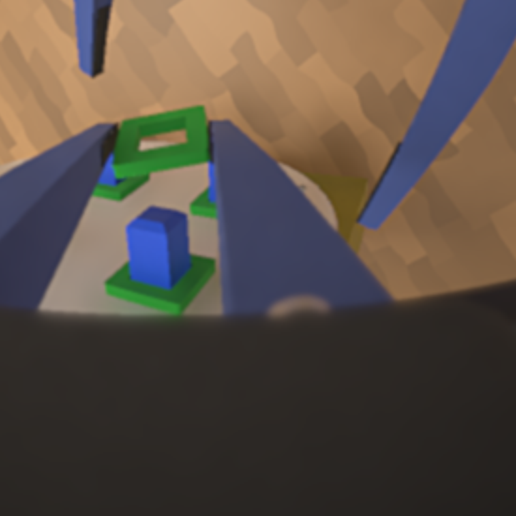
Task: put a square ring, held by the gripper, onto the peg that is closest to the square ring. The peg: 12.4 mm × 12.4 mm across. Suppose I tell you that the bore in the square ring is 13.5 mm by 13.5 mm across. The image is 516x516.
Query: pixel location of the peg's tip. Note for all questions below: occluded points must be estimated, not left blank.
(156, 213)
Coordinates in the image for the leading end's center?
(164, 146)
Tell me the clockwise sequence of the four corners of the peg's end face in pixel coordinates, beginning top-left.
(134, 217), (150, 205), (177, 209), (162, 223)
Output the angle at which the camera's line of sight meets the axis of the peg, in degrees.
63 degrees
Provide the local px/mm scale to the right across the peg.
3.7
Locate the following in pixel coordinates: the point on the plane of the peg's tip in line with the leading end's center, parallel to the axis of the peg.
(168, 206)
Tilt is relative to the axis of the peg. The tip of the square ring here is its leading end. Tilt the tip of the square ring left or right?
Left
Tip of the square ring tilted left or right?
Right
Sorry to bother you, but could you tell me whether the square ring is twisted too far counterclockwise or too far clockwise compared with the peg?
Counterclockwise
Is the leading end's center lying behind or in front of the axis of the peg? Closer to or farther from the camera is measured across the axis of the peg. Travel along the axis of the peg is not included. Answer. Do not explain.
behind
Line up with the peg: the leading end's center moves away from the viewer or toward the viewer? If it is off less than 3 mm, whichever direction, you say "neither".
toward
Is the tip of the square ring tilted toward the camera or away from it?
away
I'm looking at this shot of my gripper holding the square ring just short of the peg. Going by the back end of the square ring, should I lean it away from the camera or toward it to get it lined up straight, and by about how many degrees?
Away from the camera, 11°
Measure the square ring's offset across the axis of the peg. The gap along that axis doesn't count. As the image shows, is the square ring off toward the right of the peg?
Yes
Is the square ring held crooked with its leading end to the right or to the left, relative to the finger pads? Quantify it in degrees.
Unclear from this view: somewhere between 11 degrees left and 18 degrees right. A closer look or another angle would help.
